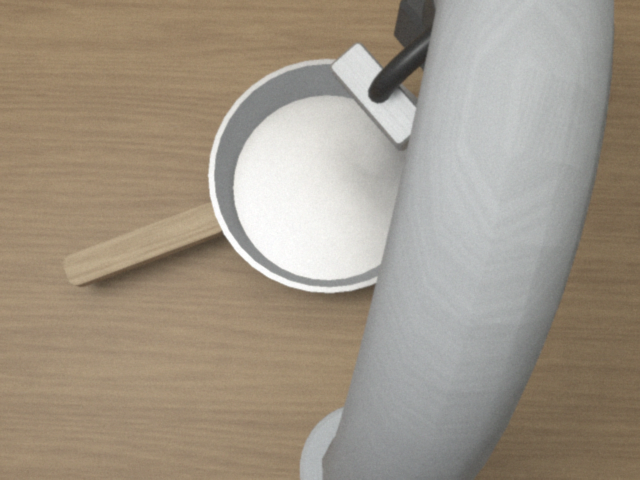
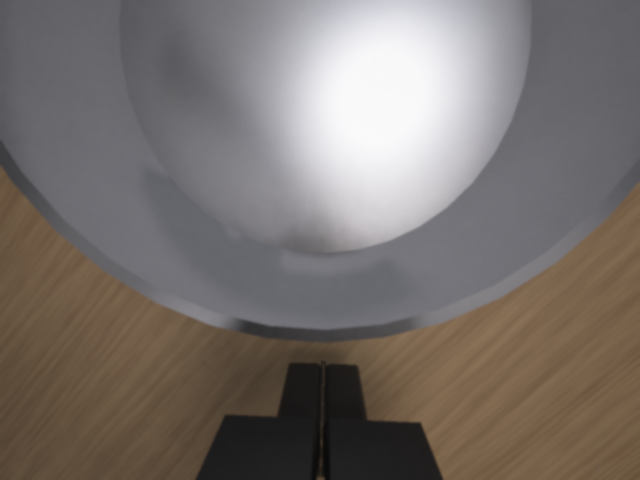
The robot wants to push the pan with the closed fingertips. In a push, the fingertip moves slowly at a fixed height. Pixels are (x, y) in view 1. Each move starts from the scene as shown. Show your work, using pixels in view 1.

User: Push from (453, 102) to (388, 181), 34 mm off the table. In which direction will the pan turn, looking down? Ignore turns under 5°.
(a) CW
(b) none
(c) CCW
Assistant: Center of mass: (318, 186)
Looking along the push, its line passes 38 mm left of the center of mass.
Pushing on the left turns it clockwise.
Answer: a

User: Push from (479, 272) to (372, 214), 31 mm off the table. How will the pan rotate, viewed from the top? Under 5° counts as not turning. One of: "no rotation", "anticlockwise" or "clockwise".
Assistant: Center of mass: (318, 186)
Looking along the push, its line passes 2 mm left of the center of mass.
That leaves almost no lever to turn it.
Answer: no rotation

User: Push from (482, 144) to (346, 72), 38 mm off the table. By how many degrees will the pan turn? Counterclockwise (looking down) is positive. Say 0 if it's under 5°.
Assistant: Center of mass: (318, 186)
Looking along the push, its line passes 77 mm right of the center of mass.
Pushing on the right turns it counterclockwise.
Answer: 36
